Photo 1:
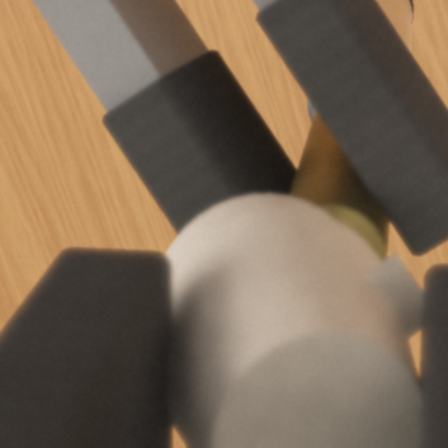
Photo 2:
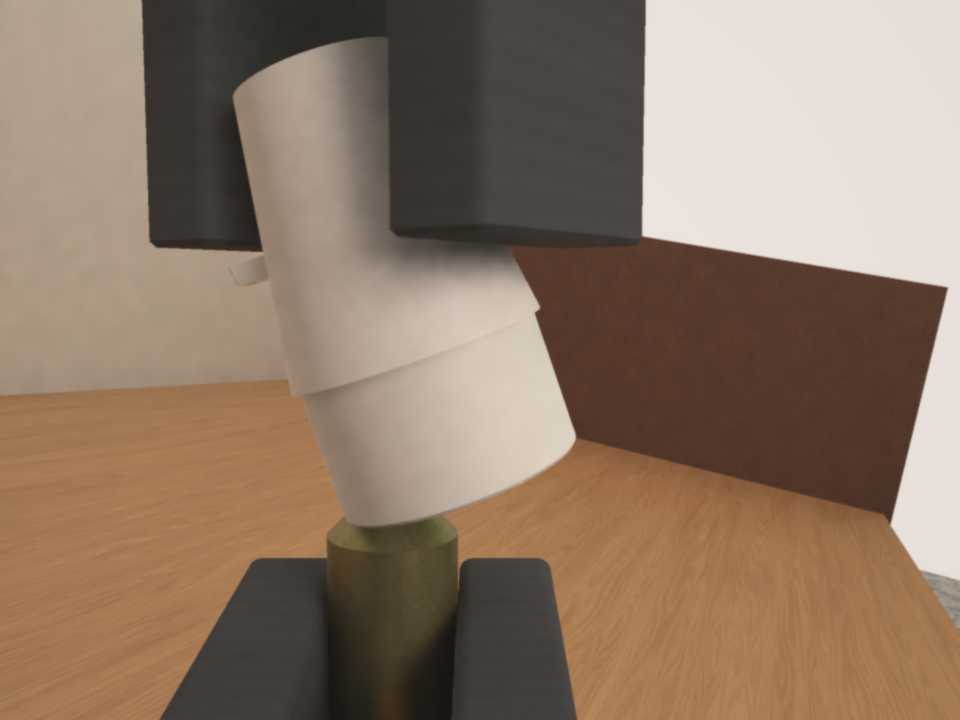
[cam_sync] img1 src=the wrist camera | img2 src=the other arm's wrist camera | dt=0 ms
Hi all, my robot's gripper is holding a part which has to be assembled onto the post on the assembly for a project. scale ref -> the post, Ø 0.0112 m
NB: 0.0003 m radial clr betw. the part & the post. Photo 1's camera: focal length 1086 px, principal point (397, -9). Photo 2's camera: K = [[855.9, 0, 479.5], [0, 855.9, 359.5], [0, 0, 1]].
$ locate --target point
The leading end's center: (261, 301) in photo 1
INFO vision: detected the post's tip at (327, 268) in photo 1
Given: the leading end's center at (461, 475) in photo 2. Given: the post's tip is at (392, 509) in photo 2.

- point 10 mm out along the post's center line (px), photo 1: (318, 319)
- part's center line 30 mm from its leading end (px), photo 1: (312, 419)
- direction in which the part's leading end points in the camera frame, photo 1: [-0.23, 0.02, 0.97]
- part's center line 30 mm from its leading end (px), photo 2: (336, 125)
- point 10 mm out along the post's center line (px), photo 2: (391, 393)
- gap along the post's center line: 3 mm
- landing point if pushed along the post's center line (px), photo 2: (461, 515)
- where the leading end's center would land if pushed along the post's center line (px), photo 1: (266, 284)
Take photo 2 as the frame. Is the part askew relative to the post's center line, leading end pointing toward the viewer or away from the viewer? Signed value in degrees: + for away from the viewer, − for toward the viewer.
1
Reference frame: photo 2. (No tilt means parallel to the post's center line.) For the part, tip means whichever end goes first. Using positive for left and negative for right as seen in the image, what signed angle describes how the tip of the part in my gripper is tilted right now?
-19°
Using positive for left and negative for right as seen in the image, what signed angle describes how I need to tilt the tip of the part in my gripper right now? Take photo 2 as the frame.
19°
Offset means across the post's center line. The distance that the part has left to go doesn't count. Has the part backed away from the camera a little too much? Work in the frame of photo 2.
No
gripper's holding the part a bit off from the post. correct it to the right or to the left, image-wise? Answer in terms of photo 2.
to the left
